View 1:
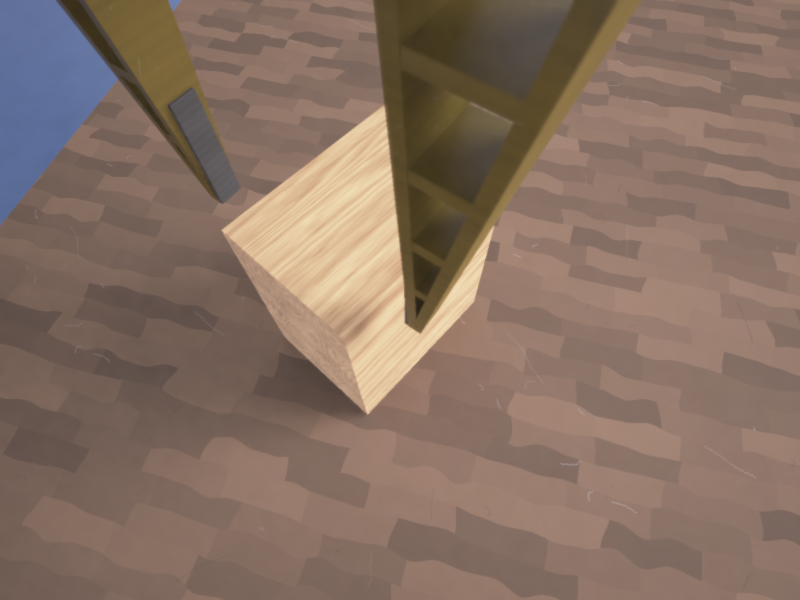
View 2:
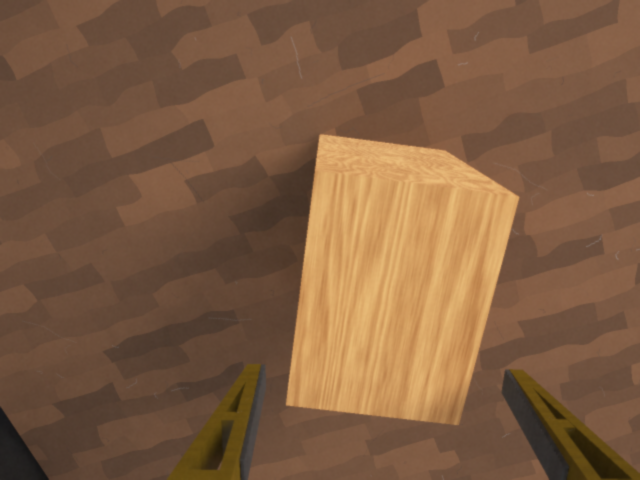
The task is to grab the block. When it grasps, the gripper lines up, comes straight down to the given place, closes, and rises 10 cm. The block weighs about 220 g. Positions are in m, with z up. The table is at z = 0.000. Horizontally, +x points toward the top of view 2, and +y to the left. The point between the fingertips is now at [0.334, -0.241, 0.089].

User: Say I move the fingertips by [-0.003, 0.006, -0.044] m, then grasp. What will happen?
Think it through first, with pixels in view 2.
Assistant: Open fingertips: [265, 318] and [449, 321]
Their height above the table: 0.045 m
Way in: clear.
The fingers overlap it by 0.043 m from their tips.
Width at the pads: 0.057 m
Once gripped, the pads press on it about 10° from head-on.
Weight: about 220 g
Center of mass: [378, 257], 0.027 m horizontally from the middle of where it's gripped
The pads can hold that.
Answer: It's held firmly, and lifts cleanly.

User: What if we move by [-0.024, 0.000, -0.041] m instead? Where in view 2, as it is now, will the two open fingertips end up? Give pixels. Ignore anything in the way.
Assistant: [280, 367] and [460, 371]

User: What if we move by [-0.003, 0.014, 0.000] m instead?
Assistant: [220, 383] and [455, 388]

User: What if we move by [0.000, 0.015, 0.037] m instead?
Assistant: [184, 466] and [492, 473]

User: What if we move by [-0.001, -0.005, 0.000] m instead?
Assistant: [282, 380] and [518, 385]

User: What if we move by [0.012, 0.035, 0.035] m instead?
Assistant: [95, 418] and [407, 425]

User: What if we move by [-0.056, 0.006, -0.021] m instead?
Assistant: [261, 468] and [450, 472]

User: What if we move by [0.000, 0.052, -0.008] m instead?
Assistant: [111, 359] and [334, 364]
